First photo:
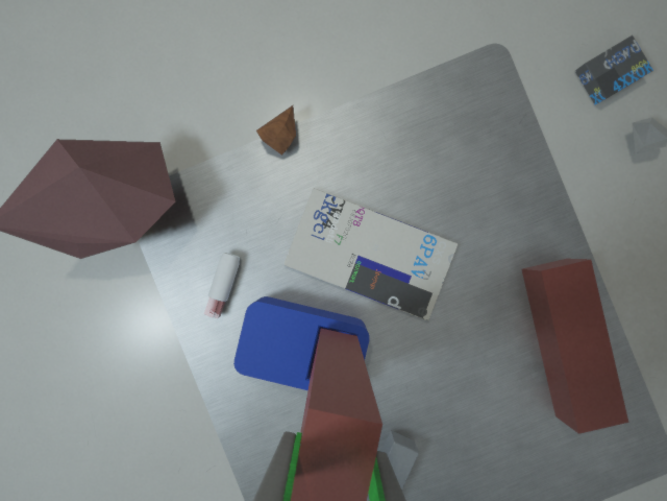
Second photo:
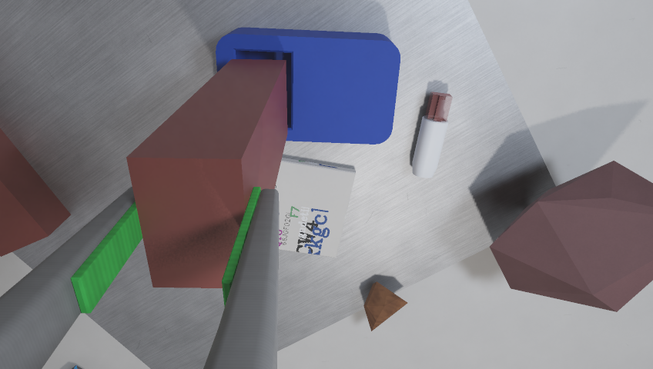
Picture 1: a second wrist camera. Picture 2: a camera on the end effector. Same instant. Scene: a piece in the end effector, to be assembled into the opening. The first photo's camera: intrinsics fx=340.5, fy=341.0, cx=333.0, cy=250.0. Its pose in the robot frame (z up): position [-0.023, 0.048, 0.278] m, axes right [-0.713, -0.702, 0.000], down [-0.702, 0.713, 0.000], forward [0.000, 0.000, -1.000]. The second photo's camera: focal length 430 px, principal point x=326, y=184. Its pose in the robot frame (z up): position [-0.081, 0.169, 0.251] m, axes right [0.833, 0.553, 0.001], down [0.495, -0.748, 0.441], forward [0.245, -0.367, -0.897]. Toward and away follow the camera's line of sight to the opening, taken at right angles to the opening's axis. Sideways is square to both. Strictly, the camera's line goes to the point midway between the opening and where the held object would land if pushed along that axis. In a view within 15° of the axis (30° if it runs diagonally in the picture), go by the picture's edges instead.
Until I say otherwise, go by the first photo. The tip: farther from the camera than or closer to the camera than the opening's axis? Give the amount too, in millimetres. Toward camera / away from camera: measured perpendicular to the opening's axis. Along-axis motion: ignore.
Closer, 1.4 mm

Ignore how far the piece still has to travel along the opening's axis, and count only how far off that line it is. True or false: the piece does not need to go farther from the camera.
False
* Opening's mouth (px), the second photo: x=264, y=91

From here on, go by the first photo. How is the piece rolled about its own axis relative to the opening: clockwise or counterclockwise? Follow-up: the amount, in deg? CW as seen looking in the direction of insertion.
Counterclockwise, 1 degree
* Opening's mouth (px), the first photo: x=331, y=357
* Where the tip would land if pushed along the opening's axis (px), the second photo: x=262, y=94
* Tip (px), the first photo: x=333, y=358
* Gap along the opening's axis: 7.3 mm
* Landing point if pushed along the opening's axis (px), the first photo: x=333, y=355
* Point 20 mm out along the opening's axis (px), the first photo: x=331, y=366
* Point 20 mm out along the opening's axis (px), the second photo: x=258, y=101

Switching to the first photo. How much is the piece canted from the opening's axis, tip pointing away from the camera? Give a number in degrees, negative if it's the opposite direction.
0
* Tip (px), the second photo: x=260, y=97
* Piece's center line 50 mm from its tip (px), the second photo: x=244, y=130
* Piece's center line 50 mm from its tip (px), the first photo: x=333, y=385
